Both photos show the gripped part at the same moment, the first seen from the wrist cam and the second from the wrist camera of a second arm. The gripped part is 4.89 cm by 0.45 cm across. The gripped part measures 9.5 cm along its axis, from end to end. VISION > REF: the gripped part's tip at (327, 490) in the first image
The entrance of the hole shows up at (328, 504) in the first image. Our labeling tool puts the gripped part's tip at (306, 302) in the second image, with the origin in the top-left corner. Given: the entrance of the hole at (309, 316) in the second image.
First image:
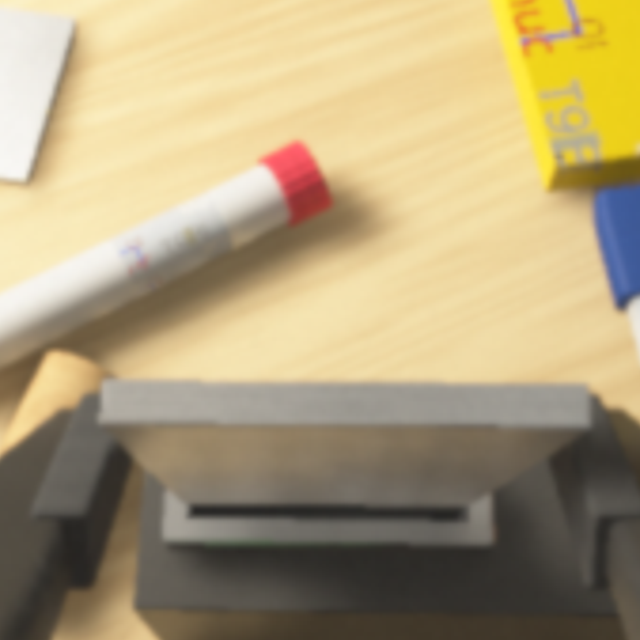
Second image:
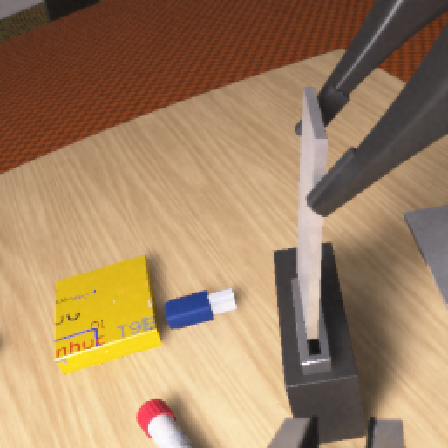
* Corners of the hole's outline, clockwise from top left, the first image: (188, 487), (469, 491), (470, 522), (186, 518)
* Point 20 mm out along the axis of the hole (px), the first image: (327, 474)
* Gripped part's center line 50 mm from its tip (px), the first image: (335, 456)
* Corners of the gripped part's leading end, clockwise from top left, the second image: (297, 270), (306, 269), (317, 338), (307, 339)
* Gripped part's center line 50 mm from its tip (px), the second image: (309, 209)
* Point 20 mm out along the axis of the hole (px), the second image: (303, 284)
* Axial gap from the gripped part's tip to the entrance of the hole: 0.88 cm
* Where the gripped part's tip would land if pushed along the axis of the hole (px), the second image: (309, 316)
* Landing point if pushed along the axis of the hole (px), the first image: (328, 503)
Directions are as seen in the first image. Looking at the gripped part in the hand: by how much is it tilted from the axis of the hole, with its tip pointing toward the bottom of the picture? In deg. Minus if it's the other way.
-9
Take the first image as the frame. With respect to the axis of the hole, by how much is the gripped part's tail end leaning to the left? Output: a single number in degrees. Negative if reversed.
-2
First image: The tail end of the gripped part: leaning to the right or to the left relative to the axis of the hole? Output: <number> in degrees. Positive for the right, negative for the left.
2
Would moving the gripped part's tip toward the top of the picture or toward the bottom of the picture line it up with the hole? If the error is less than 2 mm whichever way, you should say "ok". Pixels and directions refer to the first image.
ok
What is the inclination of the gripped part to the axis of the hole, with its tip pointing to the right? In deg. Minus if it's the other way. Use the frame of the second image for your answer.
-9
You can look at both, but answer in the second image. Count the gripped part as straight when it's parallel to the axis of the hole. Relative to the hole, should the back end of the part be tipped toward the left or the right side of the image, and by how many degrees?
Toward the left side, 9 degrees
